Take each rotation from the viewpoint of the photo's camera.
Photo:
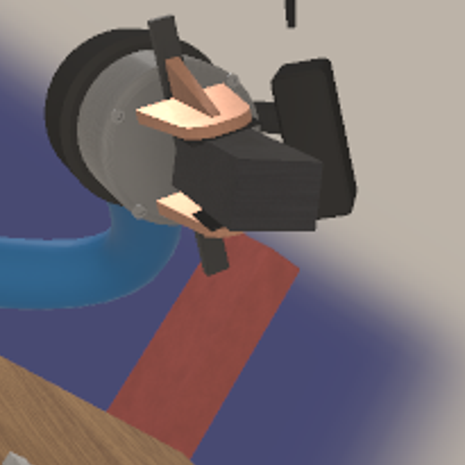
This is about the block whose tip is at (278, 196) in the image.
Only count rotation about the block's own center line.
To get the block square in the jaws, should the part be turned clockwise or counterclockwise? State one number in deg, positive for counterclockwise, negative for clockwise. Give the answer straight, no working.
+20.4
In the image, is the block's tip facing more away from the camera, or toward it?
Toward
